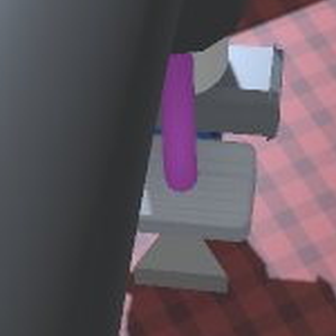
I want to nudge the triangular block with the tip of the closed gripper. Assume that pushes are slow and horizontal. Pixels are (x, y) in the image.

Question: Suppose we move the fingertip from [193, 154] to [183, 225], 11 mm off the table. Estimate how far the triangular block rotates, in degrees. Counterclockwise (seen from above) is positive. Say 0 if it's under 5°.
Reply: 0
